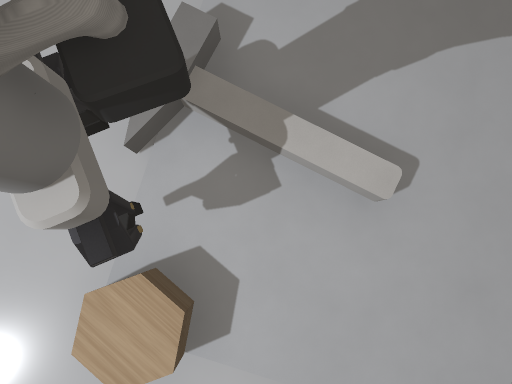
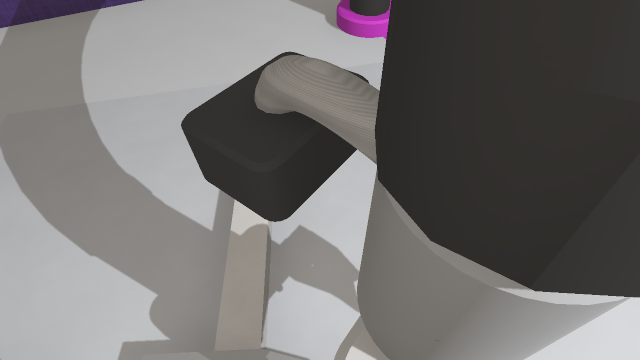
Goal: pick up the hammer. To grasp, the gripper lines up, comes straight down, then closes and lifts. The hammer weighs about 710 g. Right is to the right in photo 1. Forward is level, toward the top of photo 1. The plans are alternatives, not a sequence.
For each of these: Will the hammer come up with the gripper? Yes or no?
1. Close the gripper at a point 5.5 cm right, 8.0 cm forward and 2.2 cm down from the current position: No
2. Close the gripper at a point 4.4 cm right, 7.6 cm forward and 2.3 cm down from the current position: No
